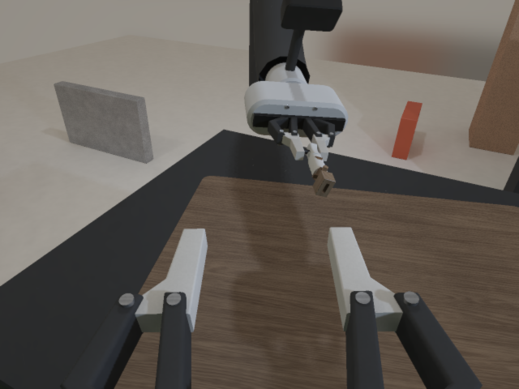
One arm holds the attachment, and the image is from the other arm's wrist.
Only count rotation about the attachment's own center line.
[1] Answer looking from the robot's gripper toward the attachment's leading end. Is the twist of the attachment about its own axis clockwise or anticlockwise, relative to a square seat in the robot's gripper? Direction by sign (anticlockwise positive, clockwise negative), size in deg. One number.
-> 14.2
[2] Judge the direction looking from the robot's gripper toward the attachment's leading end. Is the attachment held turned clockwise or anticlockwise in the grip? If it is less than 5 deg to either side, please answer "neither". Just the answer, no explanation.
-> Anticlockwise
